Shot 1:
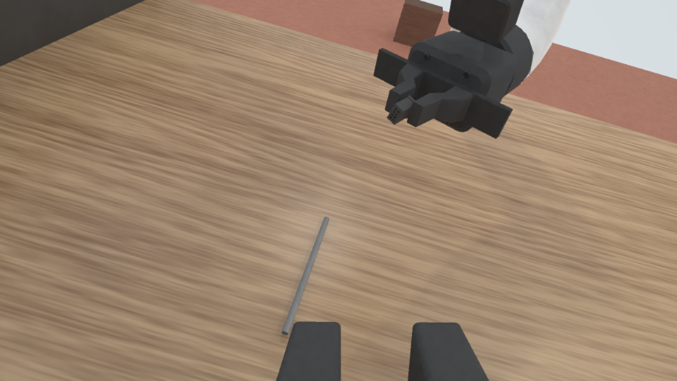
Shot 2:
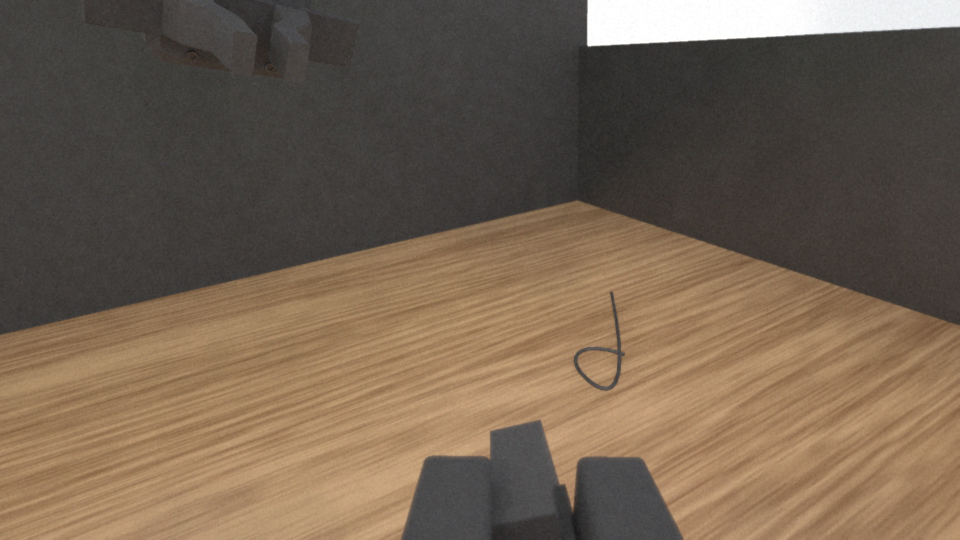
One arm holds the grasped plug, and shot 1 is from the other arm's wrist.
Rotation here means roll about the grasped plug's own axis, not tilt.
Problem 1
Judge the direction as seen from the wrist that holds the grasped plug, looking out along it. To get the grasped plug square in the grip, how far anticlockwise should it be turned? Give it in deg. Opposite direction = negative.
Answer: -15.7
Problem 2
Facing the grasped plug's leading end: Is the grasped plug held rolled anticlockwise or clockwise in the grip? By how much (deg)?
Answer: clockwise, 15.7°
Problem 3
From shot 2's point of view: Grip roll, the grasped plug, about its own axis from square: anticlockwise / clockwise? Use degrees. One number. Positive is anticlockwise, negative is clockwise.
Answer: 15.7
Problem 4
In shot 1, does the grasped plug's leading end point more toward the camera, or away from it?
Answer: toward
